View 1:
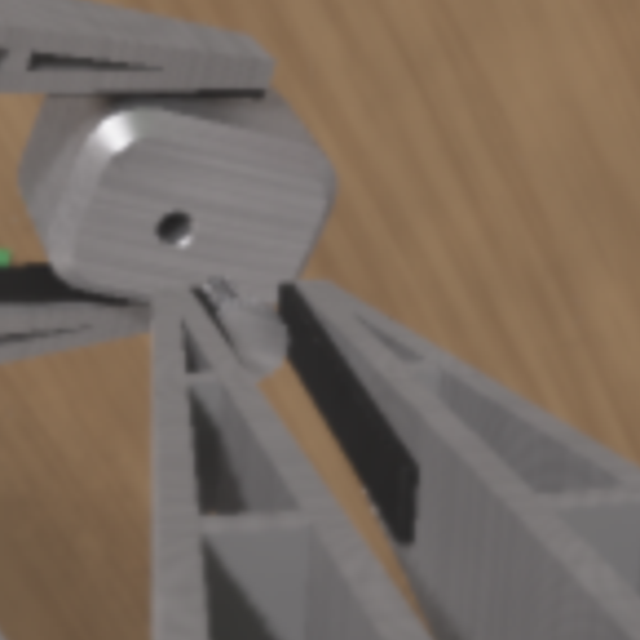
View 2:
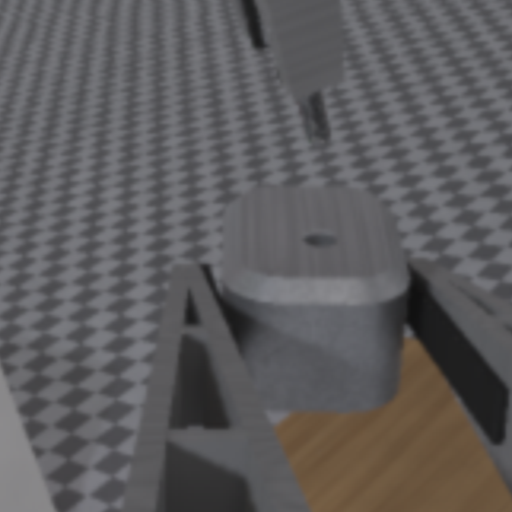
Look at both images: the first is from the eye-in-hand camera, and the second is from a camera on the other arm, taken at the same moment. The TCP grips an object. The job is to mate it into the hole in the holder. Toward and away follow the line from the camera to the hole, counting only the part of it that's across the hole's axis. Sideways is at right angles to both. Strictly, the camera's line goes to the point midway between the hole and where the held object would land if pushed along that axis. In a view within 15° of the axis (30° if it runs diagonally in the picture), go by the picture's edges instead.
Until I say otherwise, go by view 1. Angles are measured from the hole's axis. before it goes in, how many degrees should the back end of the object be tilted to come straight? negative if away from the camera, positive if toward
-18°
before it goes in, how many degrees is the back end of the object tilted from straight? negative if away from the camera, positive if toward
+18°
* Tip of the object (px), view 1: [219, 289]
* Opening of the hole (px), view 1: [175, 229]
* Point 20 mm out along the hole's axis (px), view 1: [236, 340]
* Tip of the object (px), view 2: [318, 137]
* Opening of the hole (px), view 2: [320, 238]
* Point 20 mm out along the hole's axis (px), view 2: [327, 73]
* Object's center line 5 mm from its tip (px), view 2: [310, 100]
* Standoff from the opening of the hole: 12.3 mm
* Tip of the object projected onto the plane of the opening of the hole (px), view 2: [313, 236]
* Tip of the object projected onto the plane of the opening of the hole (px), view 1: [182, 223]
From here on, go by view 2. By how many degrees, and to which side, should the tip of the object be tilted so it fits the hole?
11° to the left
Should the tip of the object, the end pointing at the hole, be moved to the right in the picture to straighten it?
No
